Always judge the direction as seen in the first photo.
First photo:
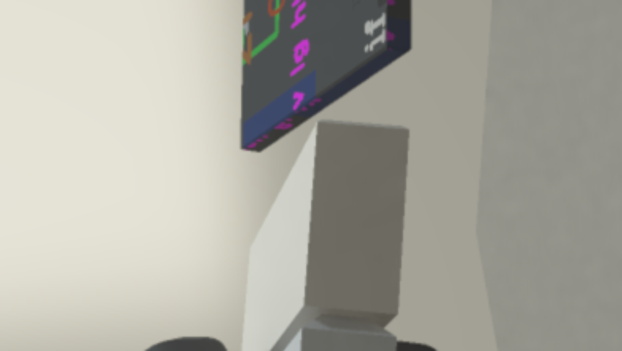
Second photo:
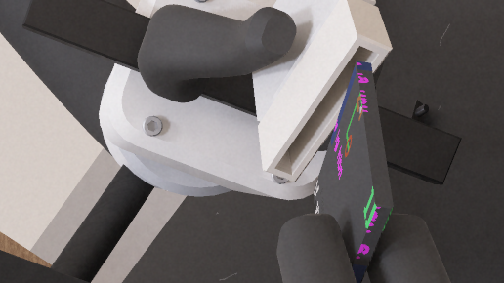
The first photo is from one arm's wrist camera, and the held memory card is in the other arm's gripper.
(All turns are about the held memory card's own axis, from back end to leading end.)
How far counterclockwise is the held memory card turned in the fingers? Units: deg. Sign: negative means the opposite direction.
5
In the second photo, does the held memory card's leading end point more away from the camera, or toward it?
Away
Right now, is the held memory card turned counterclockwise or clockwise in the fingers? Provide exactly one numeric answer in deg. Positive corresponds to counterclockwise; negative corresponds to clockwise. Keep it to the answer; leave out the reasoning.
5
